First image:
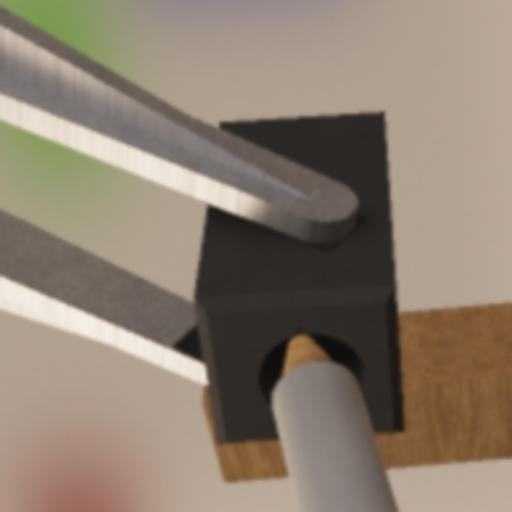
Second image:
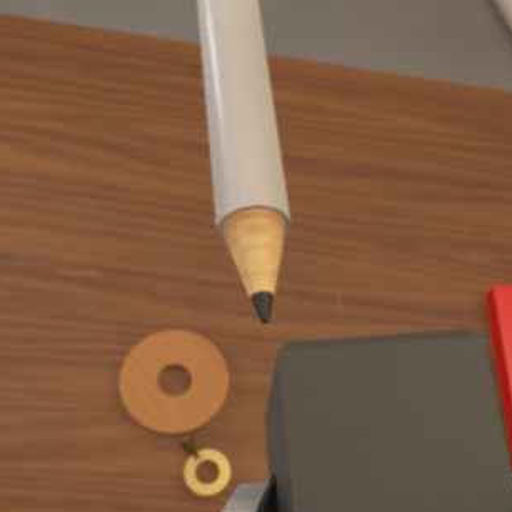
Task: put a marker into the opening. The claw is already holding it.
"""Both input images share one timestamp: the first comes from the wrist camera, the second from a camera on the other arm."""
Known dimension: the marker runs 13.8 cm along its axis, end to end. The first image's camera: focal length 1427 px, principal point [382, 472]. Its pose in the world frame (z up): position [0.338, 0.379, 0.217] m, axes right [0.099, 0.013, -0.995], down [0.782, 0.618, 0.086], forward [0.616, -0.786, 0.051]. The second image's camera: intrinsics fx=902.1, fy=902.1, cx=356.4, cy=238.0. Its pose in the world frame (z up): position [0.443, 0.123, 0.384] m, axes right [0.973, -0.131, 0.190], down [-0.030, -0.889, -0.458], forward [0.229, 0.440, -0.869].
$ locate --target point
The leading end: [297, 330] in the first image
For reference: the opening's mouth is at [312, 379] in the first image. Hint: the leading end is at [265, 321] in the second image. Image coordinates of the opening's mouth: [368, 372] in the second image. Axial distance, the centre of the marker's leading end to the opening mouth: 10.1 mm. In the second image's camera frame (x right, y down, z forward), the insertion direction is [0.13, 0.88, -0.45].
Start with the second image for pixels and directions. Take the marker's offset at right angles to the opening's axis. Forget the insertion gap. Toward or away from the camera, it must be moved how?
Away from the camera

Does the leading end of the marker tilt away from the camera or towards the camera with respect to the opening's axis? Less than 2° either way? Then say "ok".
towards

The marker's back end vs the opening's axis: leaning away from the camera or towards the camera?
away

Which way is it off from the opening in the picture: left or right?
Left

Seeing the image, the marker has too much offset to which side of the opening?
The left

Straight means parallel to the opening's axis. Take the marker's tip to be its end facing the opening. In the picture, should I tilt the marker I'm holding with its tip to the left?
Yes

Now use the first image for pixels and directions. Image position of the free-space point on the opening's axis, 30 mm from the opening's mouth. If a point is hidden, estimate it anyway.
[310, 484]

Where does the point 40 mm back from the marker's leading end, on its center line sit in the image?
[337, 475]

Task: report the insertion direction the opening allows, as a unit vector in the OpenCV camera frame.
[-0.03, -0.62, 0.79]

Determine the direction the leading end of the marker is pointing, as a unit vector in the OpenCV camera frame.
[-0.19, -0.60, 0.78]

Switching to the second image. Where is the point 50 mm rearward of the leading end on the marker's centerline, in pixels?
[240, 113]

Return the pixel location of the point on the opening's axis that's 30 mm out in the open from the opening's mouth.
[345, 218]

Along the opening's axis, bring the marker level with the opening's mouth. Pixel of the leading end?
[270, 378]

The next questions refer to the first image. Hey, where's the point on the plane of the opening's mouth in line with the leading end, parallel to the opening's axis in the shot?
[298, 298]

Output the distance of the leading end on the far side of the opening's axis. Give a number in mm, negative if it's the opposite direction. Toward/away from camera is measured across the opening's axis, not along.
-17

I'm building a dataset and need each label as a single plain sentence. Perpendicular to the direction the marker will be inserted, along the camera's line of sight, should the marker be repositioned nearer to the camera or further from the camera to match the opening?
It should be repositioned further from the camera.
